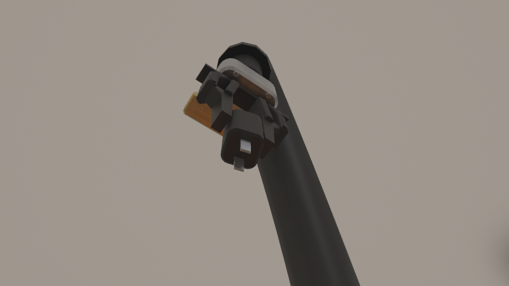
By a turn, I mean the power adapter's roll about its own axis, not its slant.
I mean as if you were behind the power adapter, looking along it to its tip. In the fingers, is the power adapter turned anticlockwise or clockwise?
Clockwise
